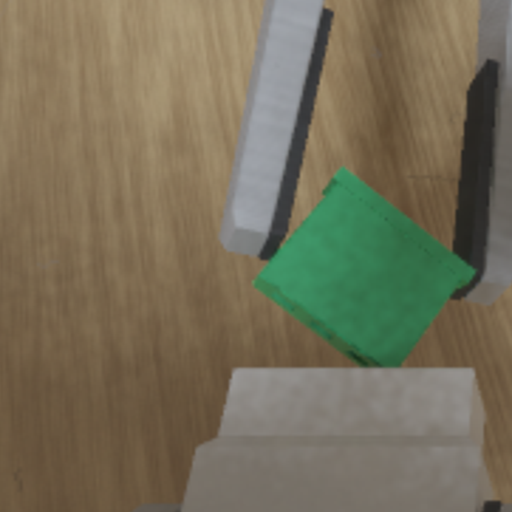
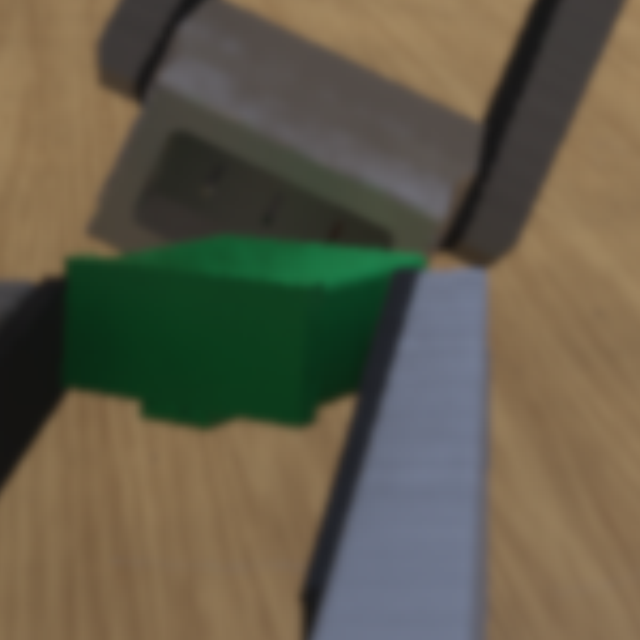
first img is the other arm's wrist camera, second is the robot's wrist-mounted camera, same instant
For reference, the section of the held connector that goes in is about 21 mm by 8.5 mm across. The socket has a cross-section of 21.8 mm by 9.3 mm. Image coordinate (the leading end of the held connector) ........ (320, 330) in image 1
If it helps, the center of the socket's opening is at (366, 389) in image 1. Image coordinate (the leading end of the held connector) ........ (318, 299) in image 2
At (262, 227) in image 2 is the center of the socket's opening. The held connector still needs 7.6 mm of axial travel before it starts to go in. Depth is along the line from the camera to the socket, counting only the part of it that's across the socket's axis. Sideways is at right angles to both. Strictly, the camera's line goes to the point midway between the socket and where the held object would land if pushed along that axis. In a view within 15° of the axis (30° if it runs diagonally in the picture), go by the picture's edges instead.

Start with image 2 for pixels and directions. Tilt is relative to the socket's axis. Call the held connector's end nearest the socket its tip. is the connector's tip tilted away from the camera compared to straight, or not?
yes
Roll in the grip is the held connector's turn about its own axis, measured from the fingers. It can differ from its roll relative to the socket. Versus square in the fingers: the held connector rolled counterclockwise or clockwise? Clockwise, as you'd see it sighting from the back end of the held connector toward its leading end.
clockwise
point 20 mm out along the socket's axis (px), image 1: (387, 243)
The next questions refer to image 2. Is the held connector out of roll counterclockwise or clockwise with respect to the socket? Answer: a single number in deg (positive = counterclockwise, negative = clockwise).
29
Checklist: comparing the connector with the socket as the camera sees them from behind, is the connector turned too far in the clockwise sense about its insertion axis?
No
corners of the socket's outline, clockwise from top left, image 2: (172, 124), (399, 234), (353, 330), (126, 220)
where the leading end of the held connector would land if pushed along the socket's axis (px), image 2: (334, 259)
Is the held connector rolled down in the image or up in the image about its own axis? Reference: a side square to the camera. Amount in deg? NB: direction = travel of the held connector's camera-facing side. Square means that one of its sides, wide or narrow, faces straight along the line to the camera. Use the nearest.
down, 17°
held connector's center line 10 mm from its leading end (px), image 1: (369, 267)
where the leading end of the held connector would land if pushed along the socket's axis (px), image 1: (310, 389)
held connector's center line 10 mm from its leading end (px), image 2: (239, 320)
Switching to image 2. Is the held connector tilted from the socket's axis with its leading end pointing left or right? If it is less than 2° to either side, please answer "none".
right
